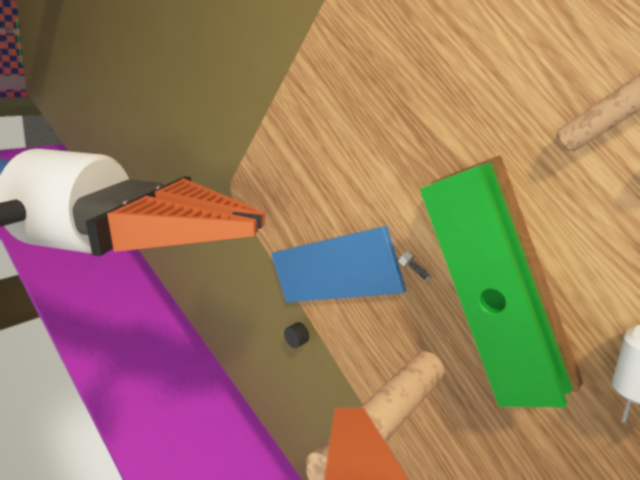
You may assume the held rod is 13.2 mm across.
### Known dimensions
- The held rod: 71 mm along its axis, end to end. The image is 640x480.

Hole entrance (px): (492, 301)
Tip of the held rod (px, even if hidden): (430, 365)
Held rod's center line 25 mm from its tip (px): (399, 396)
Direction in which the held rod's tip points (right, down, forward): [0.63, -0.23, 0.74]
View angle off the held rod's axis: 39°
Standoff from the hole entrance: 75.3 mm
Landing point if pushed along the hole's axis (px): (492, 301)
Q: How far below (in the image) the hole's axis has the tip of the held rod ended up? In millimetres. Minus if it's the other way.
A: 0.1
